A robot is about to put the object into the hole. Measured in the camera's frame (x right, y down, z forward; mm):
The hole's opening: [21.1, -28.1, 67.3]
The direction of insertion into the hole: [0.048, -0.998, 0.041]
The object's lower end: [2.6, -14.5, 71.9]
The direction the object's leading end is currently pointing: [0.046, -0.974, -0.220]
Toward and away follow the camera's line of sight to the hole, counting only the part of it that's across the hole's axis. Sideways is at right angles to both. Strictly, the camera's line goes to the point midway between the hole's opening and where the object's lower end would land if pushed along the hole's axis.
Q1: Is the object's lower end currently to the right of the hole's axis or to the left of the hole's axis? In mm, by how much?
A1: 18.4 mm left
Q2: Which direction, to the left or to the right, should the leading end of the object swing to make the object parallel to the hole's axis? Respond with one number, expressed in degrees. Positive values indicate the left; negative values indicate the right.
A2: 2
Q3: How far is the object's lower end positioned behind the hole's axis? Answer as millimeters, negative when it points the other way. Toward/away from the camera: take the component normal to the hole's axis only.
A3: 2.4
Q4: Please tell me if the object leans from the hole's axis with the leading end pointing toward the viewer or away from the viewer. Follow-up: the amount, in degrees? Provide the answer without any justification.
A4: 15° toward
